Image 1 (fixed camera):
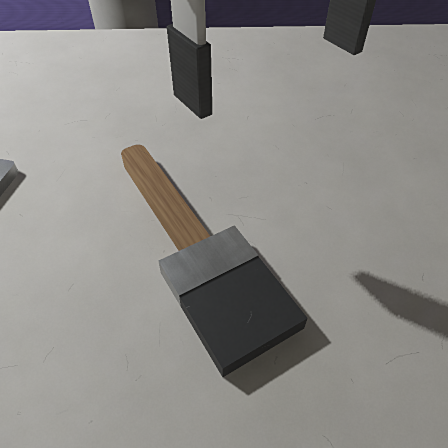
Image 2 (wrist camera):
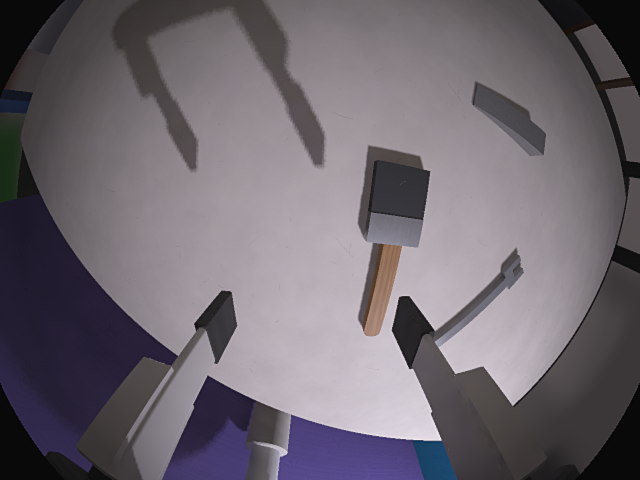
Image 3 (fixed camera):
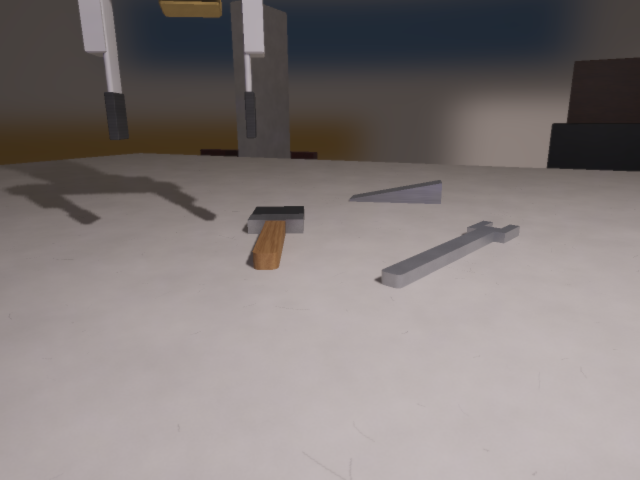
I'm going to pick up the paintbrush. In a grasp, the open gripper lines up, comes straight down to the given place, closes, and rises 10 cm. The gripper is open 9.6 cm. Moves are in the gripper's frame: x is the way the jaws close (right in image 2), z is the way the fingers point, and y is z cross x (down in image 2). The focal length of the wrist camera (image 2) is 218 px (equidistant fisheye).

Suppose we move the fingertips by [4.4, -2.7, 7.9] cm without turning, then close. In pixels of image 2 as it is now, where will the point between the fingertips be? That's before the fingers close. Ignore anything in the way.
[366, 238]

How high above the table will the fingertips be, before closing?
0.7 cm

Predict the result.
A finger hits the paintbrush on the way in.
